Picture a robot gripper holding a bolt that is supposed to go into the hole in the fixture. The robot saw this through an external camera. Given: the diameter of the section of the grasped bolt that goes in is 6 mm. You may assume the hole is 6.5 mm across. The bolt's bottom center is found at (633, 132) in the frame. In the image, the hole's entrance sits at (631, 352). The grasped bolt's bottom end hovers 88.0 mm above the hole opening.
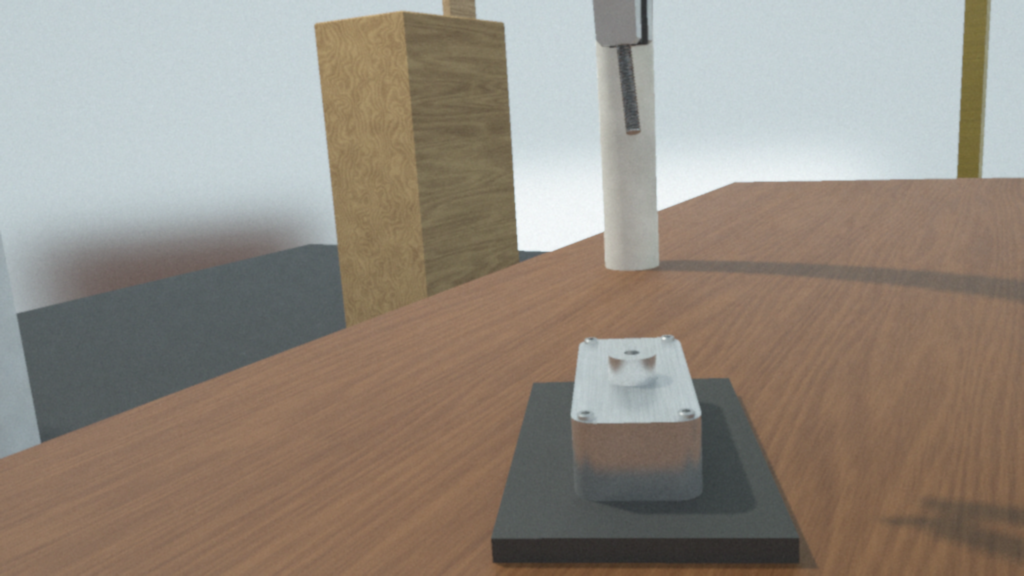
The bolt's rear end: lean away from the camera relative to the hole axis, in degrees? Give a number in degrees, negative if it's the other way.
21
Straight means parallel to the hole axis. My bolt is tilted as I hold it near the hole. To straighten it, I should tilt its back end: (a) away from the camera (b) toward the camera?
b
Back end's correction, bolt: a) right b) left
a
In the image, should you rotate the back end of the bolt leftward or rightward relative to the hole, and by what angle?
Rightward, 4°
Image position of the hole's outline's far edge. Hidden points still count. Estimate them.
(631, 350)
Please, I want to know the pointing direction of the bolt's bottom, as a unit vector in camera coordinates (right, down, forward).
[0.09, 0.98, -0.16]
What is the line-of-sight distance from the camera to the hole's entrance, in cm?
34.6 cm
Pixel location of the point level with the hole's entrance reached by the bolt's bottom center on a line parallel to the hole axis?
(640, 353)
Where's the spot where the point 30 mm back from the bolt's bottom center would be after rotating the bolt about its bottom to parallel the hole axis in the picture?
(630, 52)
